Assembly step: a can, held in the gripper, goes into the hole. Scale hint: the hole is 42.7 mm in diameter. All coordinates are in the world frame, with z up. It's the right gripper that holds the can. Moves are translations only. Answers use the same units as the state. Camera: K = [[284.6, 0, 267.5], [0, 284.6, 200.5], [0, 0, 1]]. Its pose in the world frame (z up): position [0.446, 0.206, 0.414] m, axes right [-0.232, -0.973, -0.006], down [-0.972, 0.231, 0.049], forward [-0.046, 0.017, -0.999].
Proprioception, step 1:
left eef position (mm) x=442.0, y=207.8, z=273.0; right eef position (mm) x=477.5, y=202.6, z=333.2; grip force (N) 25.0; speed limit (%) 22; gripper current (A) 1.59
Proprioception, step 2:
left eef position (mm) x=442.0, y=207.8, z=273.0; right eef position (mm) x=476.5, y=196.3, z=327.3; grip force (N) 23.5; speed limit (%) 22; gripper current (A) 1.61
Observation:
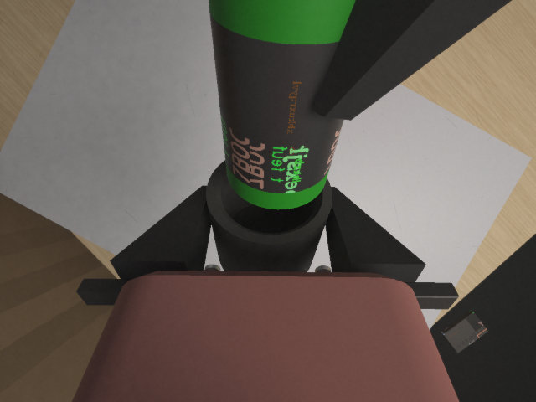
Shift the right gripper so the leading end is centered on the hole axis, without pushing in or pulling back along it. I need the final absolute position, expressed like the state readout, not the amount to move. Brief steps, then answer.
Now at x=476.5, y=196.3, z=327.3
Move by x=-0.6, y=2.7, z=1.3
x: 476.5 - 0.6 = 475.9
y: 196.3 + 2.7 = 199.0
z: 327.3 + 1.3 = 328.6
=> x=475.9, y=199.0, z=328.6
